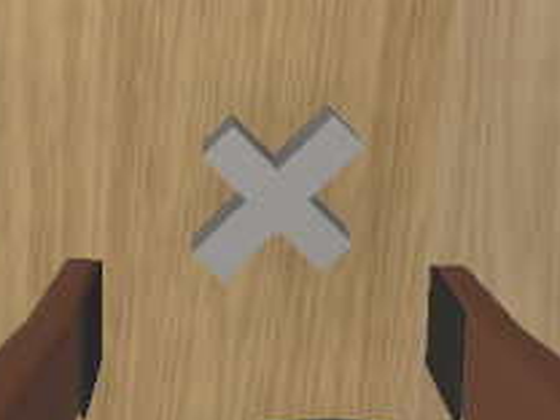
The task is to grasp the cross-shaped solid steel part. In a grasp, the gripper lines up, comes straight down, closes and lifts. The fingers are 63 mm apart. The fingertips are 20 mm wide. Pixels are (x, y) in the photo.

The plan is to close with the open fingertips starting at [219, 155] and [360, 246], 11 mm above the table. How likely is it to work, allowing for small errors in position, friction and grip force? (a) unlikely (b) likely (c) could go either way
a
